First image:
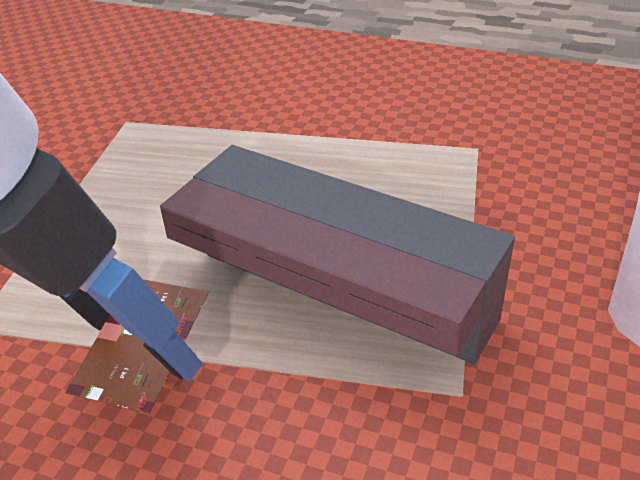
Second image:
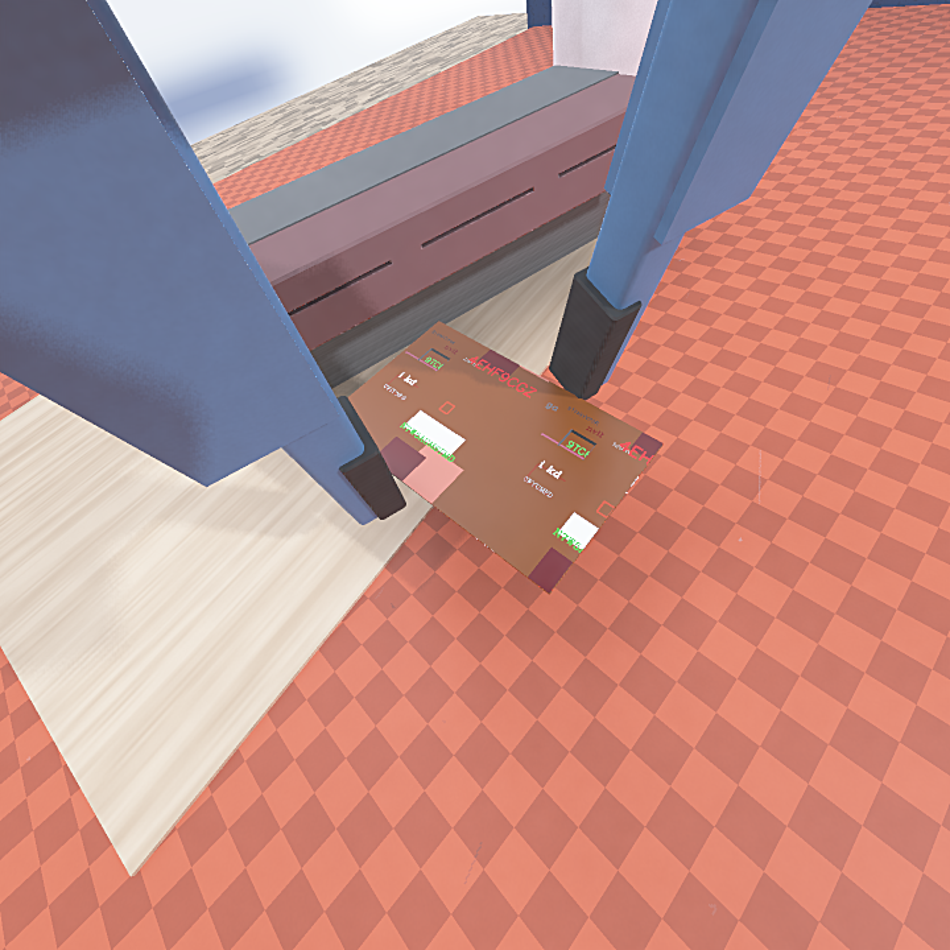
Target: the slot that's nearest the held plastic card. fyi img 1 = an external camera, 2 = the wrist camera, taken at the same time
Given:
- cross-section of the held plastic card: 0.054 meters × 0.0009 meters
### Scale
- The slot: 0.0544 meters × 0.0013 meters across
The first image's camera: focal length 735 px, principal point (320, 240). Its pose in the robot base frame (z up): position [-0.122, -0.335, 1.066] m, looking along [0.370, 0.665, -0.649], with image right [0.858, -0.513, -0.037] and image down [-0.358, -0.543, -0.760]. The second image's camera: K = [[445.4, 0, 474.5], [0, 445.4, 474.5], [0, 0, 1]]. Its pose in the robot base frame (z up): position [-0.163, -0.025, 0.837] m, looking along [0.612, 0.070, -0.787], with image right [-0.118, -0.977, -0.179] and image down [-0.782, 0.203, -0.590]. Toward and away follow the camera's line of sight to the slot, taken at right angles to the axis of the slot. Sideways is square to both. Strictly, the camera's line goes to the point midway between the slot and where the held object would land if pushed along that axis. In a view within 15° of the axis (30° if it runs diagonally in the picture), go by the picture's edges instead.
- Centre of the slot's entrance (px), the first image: (204, 237)
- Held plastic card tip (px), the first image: (169, 284)
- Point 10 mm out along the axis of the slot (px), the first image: (194, 246)
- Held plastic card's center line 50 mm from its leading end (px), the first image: (134, 349)
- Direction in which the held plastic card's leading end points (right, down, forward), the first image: [0.29, -0.74, 0.61]
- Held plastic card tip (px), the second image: (383, 367)
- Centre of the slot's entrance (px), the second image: (327, 295)
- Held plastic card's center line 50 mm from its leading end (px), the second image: (502, 443)
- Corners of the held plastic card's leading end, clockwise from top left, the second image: (324, 416), (435, 322), (436, 325), (325, 418)
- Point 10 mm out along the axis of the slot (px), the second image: (338, 305)
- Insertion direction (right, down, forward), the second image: [-0.56, -0.60, 0.57]
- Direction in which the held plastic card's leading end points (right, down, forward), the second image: [-0.76, -0.53, 0.38]
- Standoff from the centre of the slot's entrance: 38 mm
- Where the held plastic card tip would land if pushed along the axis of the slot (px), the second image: (340, 322)
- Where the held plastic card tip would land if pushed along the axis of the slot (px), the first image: (206, 250)
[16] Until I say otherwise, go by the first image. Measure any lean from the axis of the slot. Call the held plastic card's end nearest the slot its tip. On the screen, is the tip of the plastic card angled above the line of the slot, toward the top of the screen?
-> Yes
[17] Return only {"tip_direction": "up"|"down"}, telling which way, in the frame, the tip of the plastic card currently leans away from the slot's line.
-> {"tip_direction": "up"}
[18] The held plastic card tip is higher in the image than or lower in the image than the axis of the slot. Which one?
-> Lower
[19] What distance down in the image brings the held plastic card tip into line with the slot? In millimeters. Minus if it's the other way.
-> -7
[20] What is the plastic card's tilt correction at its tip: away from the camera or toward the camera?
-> The tip needs 3° toward the camera.
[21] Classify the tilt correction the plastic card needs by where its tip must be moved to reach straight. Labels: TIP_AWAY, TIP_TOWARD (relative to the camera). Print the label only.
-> TIP_TOWARD
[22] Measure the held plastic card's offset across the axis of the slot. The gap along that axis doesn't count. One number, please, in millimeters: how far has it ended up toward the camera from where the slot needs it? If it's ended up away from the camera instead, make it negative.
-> -9 mm
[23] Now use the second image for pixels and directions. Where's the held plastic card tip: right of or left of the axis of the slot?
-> Right
